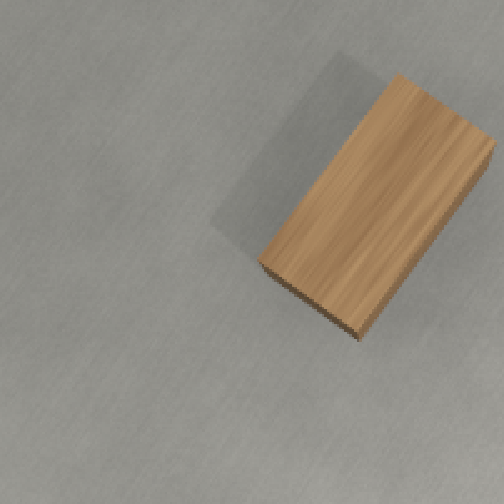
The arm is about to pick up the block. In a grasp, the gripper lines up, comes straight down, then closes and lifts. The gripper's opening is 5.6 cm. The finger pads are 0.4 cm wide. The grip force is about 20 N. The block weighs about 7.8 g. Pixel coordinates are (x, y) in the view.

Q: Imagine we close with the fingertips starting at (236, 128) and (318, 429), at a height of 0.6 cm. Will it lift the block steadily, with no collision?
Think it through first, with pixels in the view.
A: Way in: clear.
The fingers overlap it by 1.0 cm from their tips.
They meet a corner or a slope.
That's too steep for friction to hold.
Answer: No
